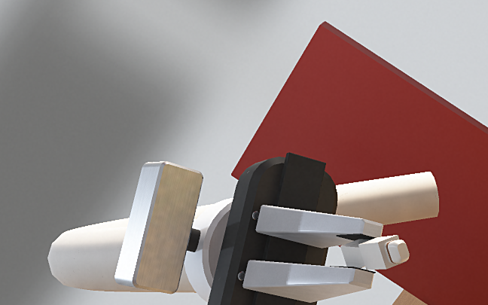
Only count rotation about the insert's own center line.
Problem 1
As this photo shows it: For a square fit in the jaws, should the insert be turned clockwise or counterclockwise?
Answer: clockwise
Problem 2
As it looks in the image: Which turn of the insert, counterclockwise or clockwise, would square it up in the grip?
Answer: clockwise
